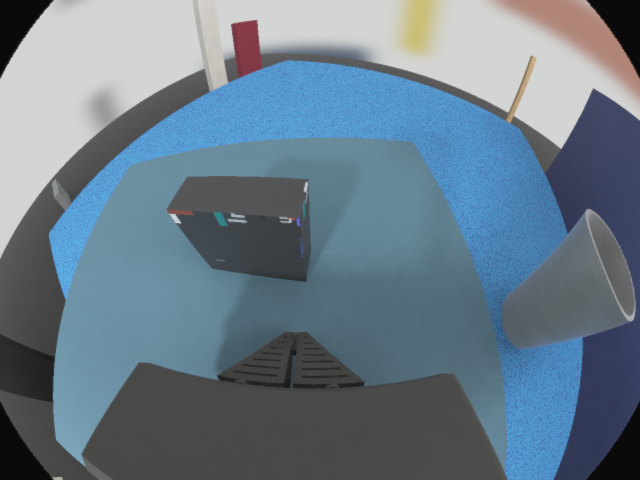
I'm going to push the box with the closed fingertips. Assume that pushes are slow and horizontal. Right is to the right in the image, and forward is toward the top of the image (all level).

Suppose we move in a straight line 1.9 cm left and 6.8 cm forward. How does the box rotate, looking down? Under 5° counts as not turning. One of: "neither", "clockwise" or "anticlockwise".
anticlockwise

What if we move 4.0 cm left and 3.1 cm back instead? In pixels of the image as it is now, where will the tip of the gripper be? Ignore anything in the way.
(225, 380)

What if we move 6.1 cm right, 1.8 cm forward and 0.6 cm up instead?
(399, 300)

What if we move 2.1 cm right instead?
(333, 335)

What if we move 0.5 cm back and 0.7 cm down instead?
(297, 344)
